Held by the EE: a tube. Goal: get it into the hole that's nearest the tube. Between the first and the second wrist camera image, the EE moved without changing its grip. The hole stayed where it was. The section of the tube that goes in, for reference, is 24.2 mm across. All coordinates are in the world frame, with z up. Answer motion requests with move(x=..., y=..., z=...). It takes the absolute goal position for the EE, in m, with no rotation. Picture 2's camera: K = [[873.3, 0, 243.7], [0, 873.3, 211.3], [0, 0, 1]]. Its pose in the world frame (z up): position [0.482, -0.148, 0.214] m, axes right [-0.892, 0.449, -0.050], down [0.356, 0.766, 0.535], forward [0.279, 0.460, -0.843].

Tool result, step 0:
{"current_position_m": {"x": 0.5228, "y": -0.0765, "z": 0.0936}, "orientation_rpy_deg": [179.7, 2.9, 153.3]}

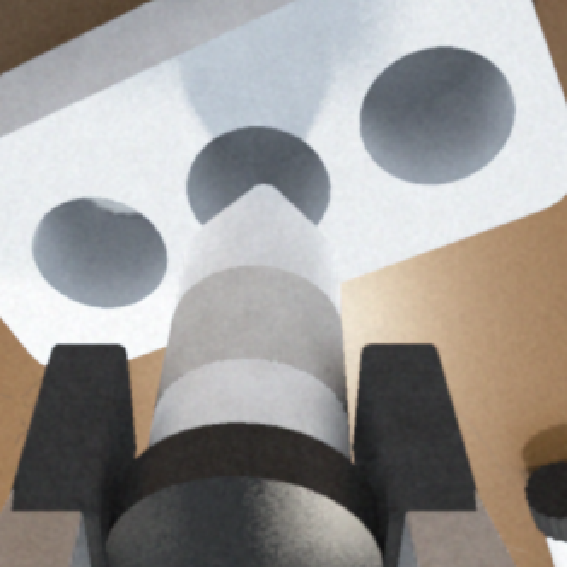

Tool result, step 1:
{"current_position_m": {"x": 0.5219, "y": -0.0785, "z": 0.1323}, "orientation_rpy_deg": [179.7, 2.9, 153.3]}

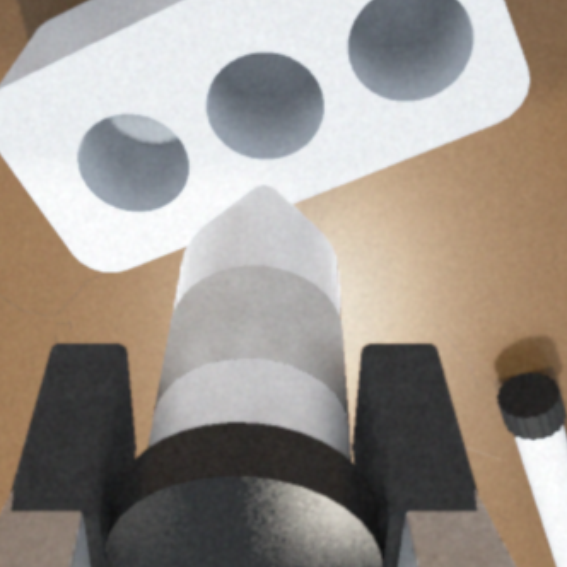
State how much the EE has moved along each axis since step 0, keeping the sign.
{"x": -0.0009, "y": -0.0020, "z": 0.0387}
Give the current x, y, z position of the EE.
{"x": 0.5219, "y": -0.0785, "z": 0.1323}
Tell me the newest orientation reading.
[179.7, 2.9, 153.3]
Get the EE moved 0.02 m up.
move(x=0.5219, y=-0.0785, z=0.1523)
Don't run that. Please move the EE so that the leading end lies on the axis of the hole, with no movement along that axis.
move(x=0.5237, y=-0.0772, z=0.1323)
